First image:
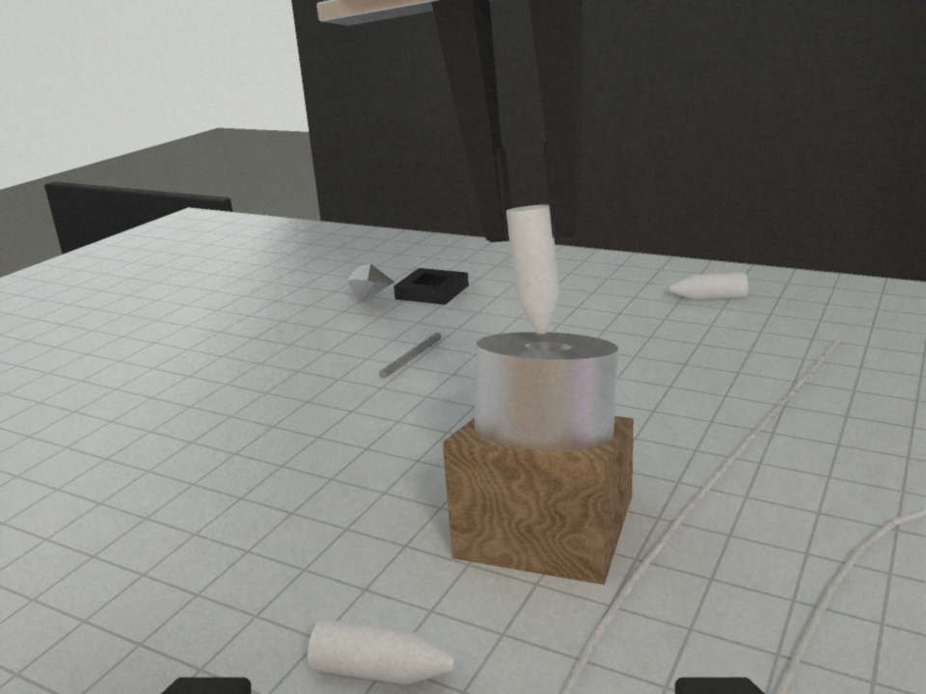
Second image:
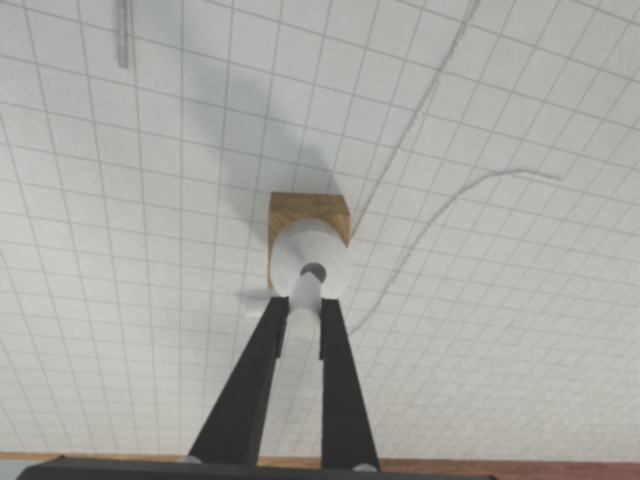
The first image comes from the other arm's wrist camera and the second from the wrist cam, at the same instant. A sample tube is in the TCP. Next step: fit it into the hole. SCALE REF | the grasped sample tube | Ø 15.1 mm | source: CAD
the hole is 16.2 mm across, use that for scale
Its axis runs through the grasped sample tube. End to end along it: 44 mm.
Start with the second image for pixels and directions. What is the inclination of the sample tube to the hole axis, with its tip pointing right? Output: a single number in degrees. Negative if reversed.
8
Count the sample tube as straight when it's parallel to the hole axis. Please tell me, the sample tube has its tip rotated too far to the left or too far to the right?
Too far to the right.
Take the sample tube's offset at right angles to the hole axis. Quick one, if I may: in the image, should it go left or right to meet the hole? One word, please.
right
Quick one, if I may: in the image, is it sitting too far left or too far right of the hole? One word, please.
left
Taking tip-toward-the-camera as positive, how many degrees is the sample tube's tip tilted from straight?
4 degrees
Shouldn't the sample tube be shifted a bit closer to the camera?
No
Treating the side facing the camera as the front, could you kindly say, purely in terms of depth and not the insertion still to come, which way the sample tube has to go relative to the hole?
Toward the back
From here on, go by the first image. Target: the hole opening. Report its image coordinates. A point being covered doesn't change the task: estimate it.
(548, 346)
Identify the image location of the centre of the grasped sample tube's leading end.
(541, 332)
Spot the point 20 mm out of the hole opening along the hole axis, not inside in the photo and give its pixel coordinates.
(550, 289)
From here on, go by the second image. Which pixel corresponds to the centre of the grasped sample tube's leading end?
(309, 274)
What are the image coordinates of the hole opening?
(313, 274)
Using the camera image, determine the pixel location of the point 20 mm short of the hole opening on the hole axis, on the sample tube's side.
(316, 290)
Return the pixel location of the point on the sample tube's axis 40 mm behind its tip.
(304, 317)
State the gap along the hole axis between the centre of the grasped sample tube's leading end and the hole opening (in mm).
4.3 mm
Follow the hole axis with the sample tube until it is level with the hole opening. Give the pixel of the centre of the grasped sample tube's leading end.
(308, 271)
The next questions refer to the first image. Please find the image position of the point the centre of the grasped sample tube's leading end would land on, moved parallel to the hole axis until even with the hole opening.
(541, 344)
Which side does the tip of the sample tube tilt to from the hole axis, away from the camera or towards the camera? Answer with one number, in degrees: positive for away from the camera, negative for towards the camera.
3
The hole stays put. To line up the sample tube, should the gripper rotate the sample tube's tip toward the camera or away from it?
Rotate the tip 3° toward the camera.
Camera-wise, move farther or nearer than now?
Nearer
